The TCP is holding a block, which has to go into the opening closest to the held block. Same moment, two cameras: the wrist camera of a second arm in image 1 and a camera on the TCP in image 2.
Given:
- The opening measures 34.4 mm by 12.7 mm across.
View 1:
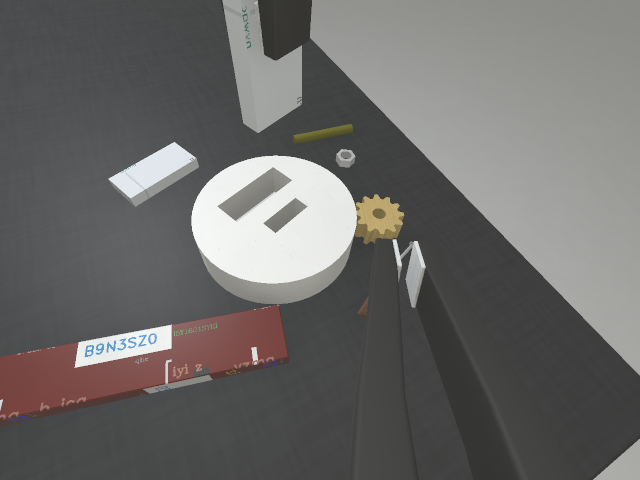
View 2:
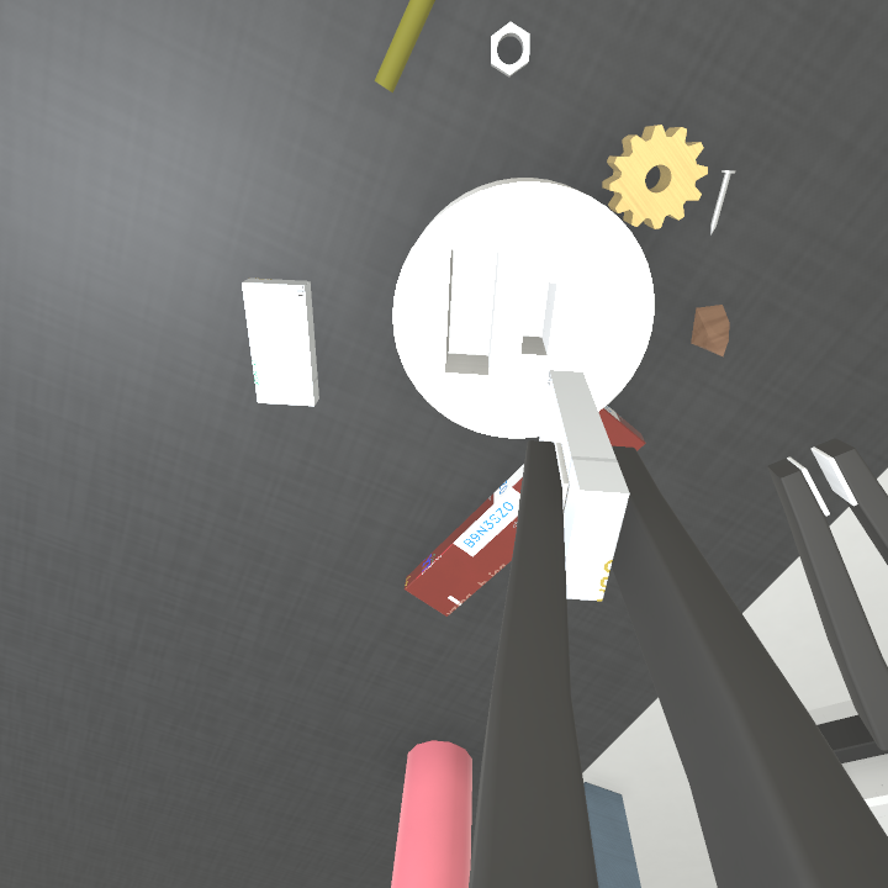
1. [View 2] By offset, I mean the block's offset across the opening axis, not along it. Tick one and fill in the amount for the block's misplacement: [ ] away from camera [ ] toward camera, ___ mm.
Away from camera, 6.9 mm
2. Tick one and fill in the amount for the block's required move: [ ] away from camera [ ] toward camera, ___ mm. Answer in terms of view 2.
Toward camera, 6.9 mm
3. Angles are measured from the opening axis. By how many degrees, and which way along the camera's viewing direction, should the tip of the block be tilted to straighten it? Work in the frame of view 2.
2° away from the camera
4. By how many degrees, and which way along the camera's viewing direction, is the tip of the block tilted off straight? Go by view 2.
2° toward the camera
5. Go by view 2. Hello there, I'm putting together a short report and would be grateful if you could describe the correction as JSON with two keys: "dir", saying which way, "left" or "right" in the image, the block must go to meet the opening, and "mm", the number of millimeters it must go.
{"dir": "right", "mm": 2.4}
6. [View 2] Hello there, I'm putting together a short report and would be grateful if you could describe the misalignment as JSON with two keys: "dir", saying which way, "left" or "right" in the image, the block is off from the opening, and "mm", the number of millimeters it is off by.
{"dir": "left", "mm": 2.4}
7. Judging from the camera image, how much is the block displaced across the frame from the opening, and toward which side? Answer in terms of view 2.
2.4 mm toward the left
